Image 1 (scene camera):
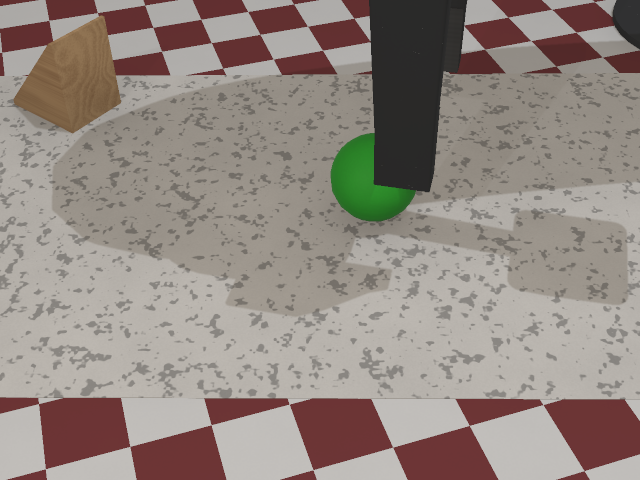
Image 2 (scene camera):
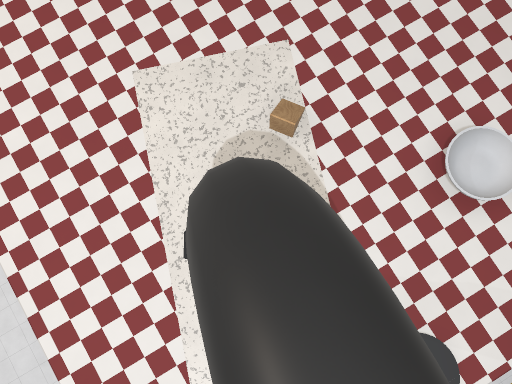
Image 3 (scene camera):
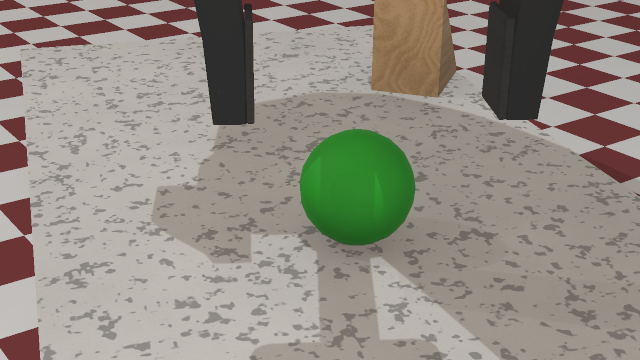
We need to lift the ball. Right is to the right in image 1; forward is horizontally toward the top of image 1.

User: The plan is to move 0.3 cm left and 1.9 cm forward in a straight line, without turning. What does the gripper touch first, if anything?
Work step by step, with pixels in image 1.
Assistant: Path of the gripper's tip: (420, 116) to (410, 90)
Height above the table: 5.1 cm to 5.1 cm
Nothing is in the way.
Answer: Nothing
